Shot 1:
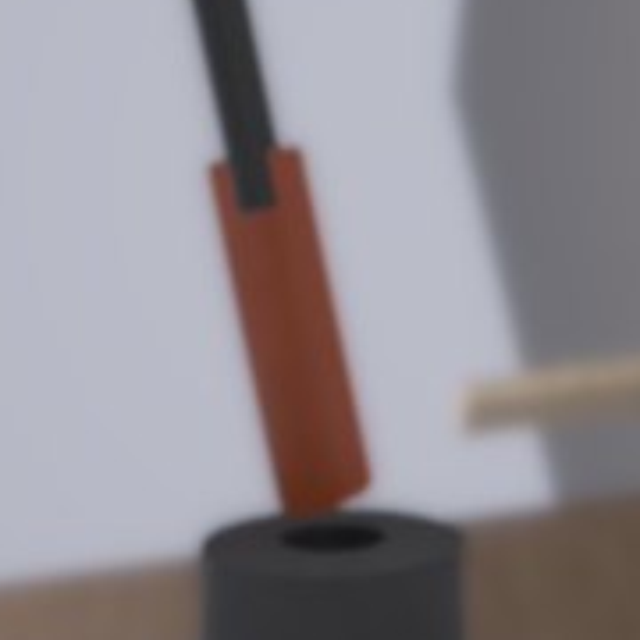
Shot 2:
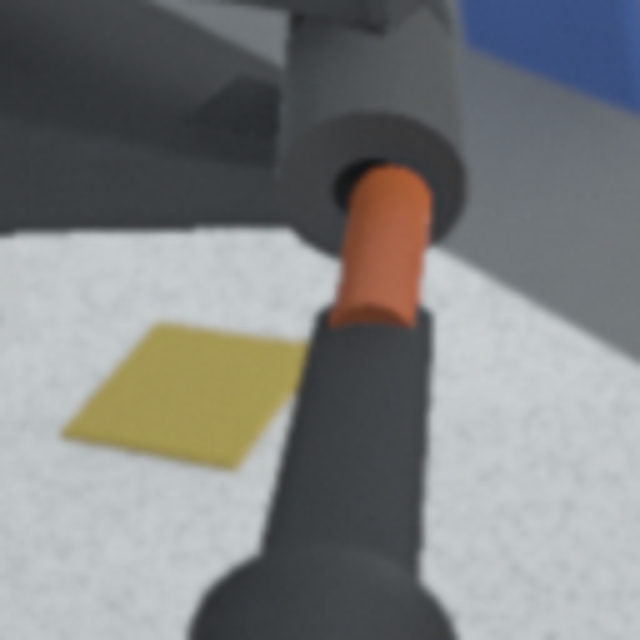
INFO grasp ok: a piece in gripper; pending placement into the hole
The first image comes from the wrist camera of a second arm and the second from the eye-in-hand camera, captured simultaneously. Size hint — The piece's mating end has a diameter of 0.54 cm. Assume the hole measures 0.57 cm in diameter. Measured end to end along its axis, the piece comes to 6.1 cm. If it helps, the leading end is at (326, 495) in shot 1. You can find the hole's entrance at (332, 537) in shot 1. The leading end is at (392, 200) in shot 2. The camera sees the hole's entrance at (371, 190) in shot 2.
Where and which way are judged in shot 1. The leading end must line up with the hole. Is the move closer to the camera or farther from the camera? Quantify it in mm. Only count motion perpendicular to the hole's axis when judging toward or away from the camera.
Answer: closer, 1.5 mm

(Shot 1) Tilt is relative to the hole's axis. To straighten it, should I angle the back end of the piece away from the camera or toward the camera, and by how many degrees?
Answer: Away from the camera, 3 degrees

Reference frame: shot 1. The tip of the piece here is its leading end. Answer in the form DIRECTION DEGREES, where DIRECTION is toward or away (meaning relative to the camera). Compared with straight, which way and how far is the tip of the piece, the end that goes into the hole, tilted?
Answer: away 3

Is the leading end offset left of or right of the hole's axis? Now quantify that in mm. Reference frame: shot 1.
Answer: left, 0.3 mm

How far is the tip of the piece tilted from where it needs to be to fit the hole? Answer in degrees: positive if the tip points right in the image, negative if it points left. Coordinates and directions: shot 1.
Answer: +12°

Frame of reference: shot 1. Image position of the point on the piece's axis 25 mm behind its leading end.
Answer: (229, 46)

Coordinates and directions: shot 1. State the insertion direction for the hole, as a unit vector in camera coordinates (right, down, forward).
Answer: [0.01, 1.00, -0.06]

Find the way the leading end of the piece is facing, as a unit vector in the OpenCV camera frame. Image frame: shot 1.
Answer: [0.21, 0.98, 0.01]

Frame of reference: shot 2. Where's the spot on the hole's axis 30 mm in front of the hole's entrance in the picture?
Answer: (375, 528)

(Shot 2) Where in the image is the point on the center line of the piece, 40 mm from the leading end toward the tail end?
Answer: (334, 591)

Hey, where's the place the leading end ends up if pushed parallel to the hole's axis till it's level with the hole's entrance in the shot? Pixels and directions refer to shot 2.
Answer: (391, 184)

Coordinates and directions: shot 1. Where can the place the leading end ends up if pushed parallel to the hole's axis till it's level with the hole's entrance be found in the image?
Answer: (326, 530)
